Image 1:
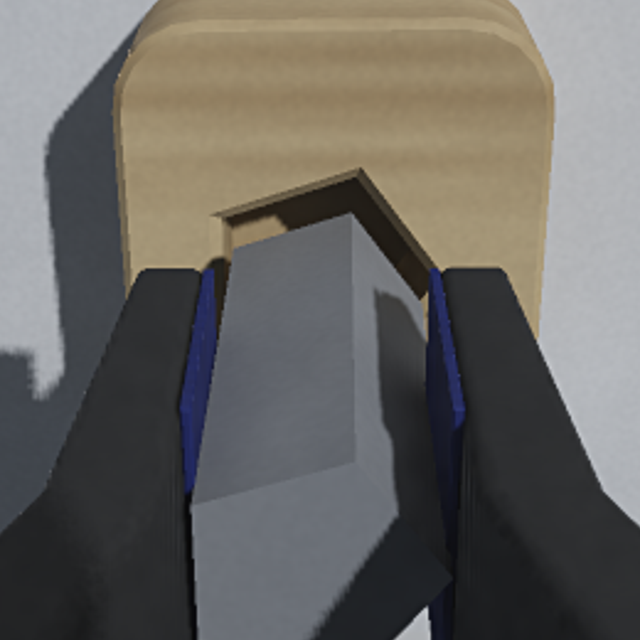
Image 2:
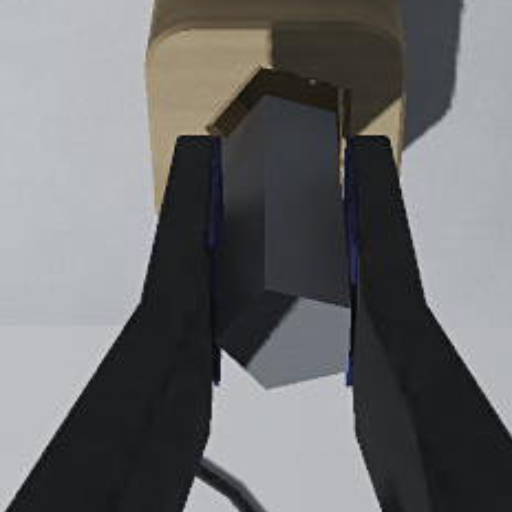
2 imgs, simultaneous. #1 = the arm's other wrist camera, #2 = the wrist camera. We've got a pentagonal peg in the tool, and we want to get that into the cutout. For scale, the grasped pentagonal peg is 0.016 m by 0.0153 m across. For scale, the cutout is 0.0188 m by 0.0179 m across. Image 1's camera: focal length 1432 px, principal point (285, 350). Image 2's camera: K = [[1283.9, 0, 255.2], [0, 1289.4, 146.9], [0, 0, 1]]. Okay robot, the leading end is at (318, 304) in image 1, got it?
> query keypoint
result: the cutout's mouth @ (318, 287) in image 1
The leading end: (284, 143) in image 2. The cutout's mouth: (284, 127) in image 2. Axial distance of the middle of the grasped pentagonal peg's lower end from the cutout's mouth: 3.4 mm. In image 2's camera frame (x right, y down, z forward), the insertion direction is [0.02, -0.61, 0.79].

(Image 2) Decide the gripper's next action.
It's lined up and straight, so guide it straight in.
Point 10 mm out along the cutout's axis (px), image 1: (318, 341)
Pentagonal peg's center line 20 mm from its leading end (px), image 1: (314, 429)
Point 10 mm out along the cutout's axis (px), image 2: (284, 173)
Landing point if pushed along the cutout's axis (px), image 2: (284, 128)
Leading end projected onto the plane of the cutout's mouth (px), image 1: (318, 286)
